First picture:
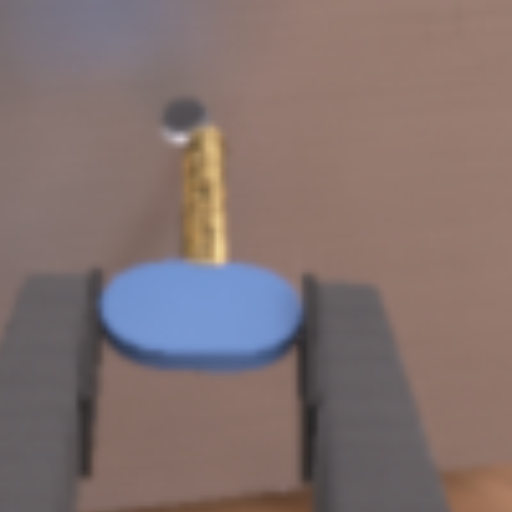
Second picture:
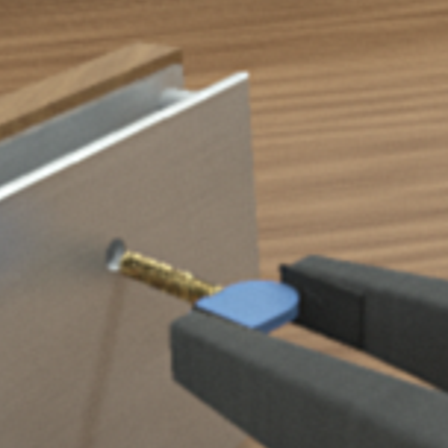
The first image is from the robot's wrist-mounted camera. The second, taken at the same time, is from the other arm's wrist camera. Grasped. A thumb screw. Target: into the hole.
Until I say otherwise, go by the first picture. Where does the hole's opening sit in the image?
(185, 120)

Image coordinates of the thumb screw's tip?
(206, 143)

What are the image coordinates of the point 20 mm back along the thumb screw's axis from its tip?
(202, 273)

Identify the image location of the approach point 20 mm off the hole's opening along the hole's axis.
(227, 242)

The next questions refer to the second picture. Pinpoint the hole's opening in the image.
(115, 253)

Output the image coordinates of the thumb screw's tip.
(127, 264)

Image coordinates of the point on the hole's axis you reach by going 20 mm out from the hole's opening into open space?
(222, 275)

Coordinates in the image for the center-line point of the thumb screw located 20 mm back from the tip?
(216, 300)

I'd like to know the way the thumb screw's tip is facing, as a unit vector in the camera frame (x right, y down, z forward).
[-0.75, -0.25, 0.61]

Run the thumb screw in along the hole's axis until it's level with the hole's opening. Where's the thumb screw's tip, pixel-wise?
(124, 263)

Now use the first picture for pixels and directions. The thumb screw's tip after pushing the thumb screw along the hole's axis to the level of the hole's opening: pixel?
(205, 140)

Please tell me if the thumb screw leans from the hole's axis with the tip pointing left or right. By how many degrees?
12° right

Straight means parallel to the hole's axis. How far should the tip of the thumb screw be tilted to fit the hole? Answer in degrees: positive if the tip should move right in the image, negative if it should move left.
-12°

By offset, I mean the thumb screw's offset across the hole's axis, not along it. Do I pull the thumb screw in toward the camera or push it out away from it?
Pull it in toward the camera, 3.0 mm.

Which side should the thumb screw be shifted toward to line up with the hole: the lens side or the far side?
the lens side

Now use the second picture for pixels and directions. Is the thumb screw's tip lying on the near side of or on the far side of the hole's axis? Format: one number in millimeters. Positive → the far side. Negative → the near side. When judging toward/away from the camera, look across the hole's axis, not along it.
3.0

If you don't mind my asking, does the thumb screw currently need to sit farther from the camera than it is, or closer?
closer
